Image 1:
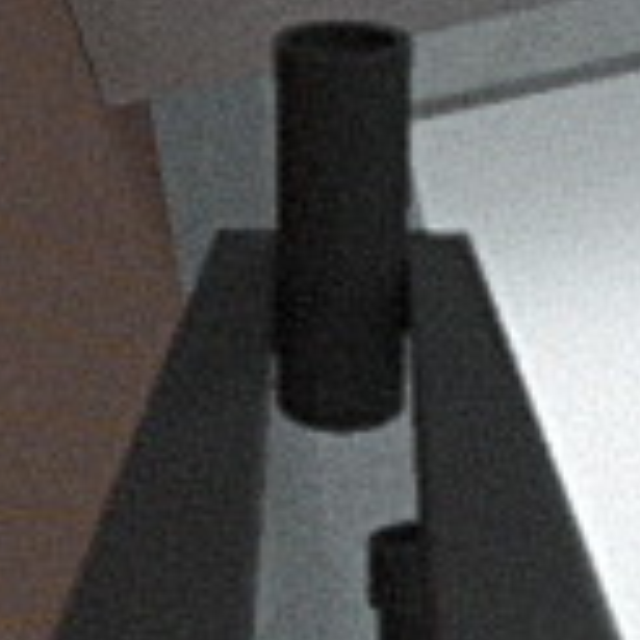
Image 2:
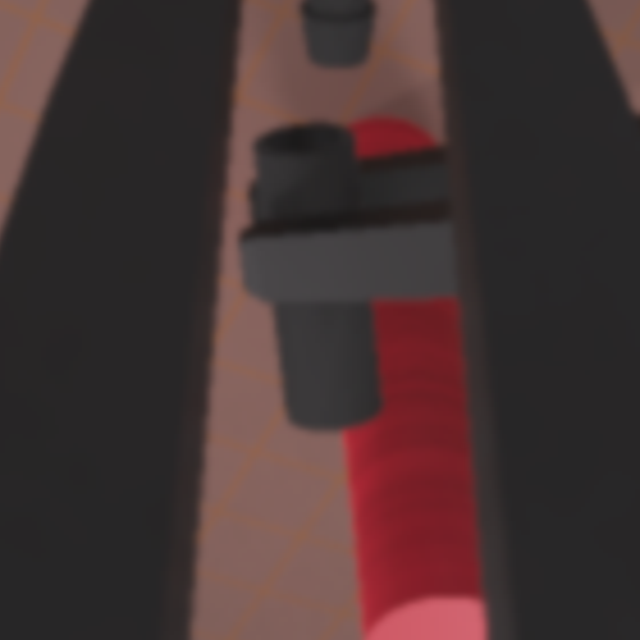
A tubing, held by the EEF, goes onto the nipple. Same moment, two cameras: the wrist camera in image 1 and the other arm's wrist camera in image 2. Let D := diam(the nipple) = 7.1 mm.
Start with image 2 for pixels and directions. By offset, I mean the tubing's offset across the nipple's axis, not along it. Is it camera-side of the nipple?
No.
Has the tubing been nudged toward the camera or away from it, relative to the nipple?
Away from it
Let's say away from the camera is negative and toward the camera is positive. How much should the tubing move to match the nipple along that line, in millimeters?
+3 mm
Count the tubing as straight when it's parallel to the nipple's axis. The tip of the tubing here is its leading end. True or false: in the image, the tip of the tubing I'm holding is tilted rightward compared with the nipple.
False
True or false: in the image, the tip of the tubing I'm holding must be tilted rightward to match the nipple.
True
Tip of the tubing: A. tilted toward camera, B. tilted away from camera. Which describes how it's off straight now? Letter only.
B
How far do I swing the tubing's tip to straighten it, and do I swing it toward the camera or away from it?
10°, toward the camera
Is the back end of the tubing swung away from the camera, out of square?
No
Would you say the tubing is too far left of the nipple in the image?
Yes
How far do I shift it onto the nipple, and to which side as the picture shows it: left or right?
3 mm to the right
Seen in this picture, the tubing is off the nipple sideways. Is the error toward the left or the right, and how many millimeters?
Toward the left, 3 mm
